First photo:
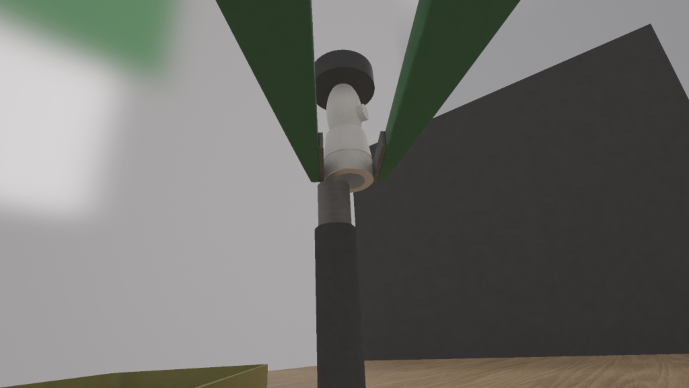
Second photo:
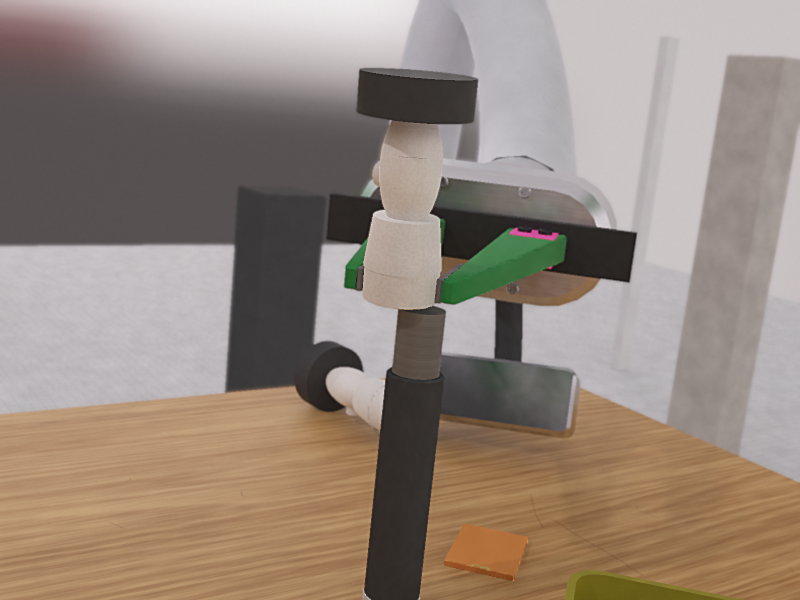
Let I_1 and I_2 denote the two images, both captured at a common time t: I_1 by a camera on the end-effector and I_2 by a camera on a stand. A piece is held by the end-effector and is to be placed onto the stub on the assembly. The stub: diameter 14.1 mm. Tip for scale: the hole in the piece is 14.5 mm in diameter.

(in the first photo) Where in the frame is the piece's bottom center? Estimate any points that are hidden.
(349, 181)
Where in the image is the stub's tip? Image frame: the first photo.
(333, 186)
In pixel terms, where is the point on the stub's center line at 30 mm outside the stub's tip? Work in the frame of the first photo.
(331, 128)
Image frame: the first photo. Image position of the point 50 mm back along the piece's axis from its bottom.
(343, 95)
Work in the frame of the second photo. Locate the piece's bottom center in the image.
(399, 298)
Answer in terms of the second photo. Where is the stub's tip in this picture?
(422, 309)
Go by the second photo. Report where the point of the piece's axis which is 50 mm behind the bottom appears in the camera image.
(414, 126)
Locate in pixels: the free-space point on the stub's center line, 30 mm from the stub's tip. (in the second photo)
(433, 206)
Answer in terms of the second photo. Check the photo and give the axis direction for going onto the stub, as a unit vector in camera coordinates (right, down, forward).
[-0.10, 0.97, 0.21]
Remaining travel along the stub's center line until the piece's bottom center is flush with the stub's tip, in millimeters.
2.1 mm
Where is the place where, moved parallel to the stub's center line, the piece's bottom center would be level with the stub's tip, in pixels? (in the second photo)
(399, 305)
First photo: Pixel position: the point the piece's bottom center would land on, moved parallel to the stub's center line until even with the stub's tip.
(349, 185)
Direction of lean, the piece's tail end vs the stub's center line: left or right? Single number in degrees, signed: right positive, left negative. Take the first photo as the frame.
0
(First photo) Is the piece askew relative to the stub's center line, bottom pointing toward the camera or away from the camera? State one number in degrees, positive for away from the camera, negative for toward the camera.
-5
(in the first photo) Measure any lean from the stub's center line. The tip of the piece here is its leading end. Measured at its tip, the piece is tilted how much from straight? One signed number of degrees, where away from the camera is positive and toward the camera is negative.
-5°
